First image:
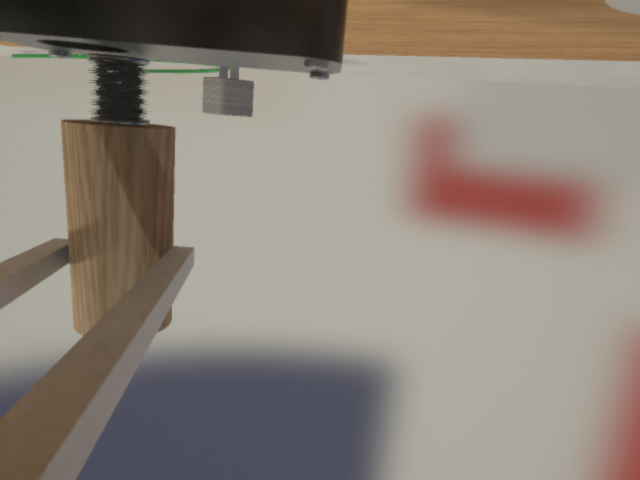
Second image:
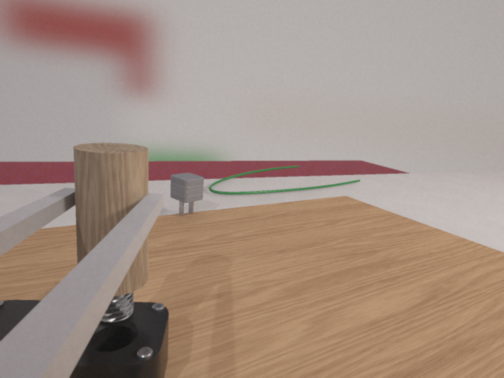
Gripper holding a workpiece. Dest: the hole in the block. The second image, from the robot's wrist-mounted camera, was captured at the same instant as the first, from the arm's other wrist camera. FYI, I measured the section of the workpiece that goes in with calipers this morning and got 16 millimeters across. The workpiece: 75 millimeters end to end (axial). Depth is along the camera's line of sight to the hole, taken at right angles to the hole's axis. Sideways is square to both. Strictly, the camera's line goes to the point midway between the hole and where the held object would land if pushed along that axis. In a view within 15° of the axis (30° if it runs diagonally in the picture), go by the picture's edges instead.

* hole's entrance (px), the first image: [83, 46]
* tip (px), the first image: [119, 57]
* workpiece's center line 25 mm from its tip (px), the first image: [121, 153]
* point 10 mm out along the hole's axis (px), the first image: [85, 90]
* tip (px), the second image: [115, 313]
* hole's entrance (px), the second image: [112, 334]
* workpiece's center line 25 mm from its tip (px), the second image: [114, 262]
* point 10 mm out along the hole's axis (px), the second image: [111, 313]
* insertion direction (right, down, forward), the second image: [-0.08, 0.97, 0.25]
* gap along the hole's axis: 0.8 mm
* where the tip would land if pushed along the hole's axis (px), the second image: [115, 314]
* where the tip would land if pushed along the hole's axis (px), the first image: [119, 54]
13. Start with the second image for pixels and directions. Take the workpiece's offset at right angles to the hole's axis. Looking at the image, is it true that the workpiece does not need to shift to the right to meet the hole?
Yes
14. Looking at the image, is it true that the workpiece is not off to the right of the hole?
No
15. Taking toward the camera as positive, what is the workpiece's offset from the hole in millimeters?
-13.9 mm
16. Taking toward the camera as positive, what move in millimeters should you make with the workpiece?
13.9 mm
